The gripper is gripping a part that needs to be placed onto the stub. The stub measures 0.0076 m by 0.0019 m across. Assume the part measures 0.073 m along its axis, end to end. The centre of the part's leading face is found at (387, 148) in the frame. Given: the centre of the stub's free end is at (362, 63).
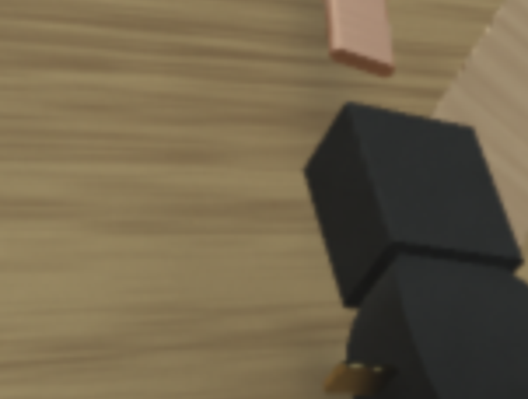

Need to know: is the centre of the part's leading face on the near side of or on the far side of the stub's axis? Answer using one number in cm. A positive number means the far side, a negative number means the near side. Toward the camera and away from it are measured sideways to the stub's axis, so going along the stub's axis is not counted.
+0.05
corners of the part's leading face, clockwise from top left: (345, 98), (476, 125), (425, 192), (299, 171)
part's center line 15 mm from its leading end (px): (427, 266)
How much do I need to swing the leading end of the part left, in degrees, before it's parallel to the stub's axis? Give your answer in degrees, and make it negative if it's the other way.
-9
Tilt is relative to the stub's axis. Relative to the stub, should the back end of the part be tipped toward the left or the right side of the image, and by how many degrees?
Toward the left side, 9 degrees
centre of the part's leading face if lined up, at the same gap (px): (372, 146)
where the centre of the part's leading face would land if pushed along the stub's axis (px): (377, 64)
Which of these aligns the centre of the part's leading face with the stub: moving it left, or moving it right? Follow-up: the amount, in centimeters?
left, 0.16 cm
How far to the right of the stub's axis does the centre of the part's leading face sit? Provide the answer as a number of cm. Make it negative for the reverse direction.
+0.16
